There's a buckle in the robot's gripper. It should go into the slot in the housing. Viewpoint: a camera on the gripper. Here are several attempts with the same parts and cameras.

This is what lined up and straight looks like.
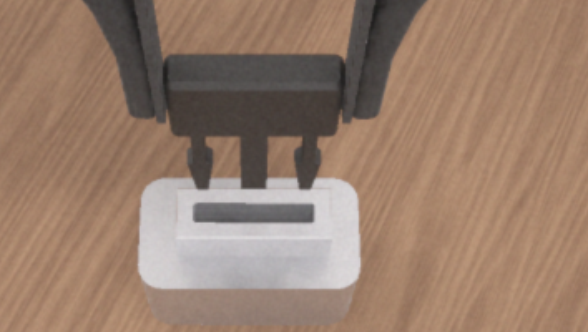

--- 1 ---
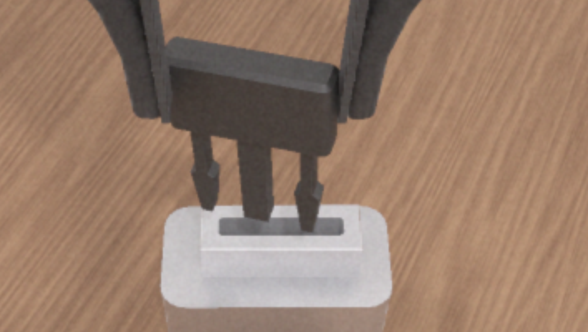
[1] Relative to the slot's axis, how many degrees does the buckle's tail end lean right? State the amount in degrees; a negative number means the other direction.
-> -2

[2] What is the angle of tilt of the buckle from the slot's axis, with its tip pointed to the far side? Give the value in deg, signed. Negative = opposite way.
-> -1

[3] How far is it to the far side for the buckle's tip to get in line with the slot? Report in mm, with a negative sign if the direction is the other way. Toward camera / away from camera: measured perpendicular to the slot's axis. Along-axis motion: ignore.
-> +5.0
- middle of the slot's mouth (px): (281, 226)
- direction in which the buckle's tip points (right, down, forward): [0.05, 0.53, 0.85]

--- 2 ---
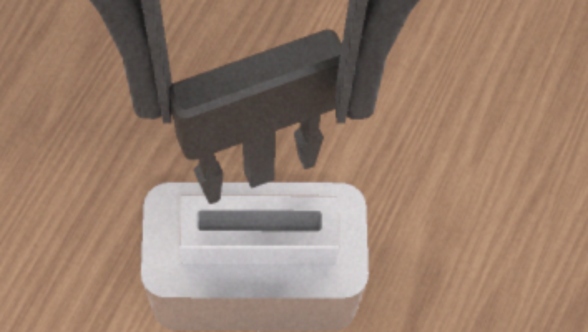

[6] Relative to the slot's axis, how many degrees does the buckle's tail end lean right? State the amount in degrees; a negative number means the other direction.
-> -1

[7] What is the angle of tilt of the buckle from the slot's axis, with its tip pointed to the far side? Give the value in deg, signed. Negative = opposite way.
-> 0

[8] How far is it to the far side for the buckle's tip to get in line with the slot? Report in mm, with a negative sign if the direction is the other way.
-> -5.1
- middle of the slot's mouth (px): (259, 220)
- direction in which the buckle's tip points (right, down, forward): [0.01, 0.28, 0.96]

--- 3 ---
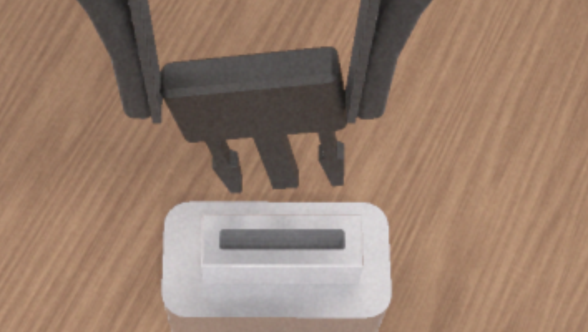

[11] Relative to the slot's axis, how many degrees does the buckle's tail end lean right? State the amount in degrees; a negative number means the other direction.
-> -11

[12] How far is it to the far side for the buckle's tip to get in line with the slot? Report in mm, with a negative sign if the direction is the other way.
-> -8.3
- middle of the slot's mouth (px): (282, 239)
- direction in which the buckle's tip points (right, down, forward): [0.20, 0.31, 0.93]

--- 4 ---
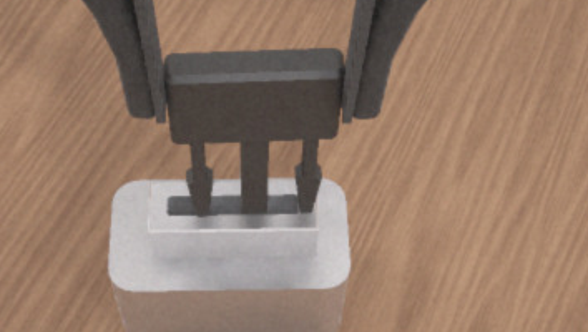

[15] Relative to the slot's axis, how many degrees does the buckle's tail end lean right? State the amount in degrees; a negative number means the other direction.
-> 0

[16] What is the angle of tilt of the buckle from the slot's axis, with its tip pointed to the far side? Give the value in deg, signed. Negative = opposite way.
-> -3

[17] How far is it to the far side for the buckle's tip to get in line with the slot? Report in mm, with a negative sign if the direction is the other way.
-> +0.7
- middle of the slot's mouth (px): (233, 205)
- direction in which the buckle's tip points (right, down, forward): [0.00, 0.48, 0.88]
